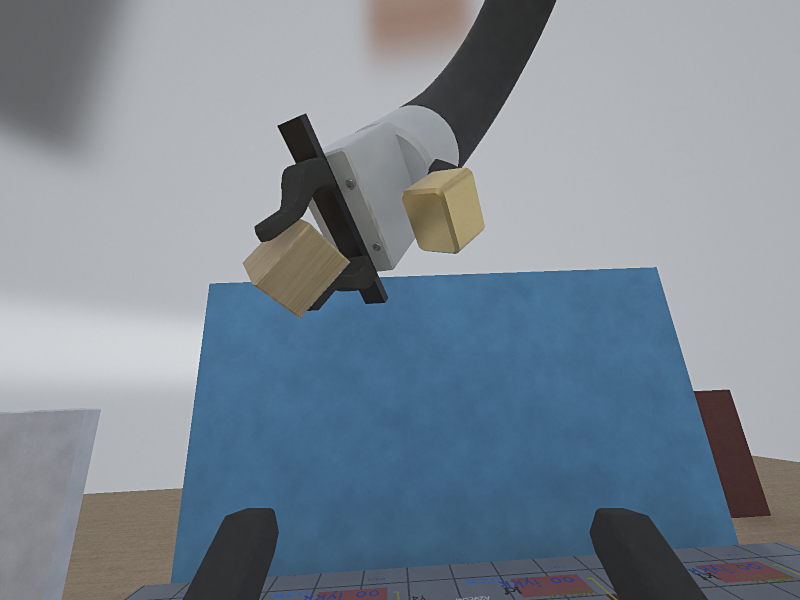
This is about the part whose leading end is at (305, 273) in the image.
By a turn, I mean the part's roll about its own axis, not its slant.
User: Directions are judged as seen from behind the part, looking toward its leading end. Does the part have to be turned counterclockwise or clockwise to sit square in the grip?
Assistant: Counterclockwise

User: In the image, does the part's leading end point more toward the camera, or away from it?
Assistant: Toward

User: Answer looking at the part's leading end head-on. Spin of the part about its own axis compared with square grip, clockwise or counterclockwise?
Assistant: Counterclockwise

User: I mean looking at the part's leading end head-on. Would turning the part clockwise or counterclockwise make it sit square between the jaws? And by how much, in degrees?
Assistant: Clockwise, 19°
